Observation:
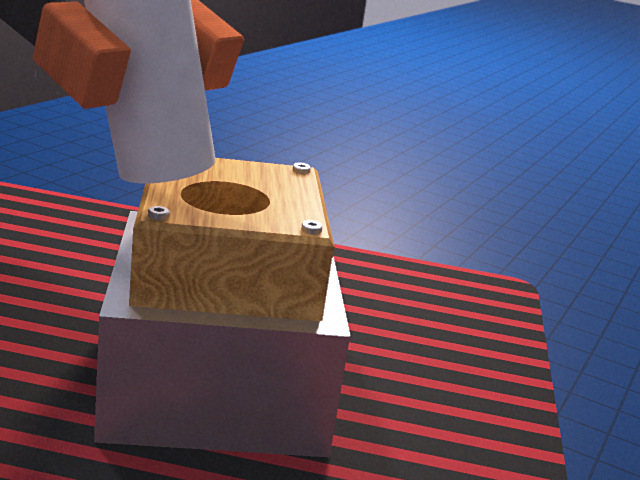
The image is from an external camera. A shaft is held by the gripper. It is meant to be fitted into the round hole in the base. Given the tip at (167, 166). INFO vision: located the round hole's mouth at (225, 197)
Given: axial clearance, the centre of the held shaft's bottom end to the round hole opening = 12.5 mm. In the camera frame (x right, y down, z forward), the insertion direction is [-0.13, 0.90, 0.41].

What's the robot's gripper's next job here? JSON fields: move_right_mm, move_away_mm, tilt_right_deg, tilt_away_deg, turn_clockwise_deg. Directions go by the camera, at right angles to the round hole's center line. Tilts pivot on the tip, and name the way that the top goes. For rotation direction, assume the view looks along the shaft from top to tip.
{"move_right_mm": 15.0, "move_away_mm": 15.5, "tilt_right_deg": 14, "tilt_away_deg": -2, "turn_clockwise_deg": 0}
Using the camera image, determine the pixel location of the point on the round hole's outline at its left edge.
(180, 193)
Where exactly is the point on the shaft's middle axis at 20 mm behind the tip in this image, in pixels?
(152, 84)
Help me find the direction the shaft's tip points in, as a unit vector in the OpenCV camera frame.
[0.11, 0.91, 0.40]
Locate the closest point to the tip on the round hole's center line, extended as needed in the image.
(230, 152)
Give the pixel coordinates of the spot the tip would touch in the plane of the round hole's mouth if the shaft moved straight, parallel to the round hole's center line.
(164, 214)
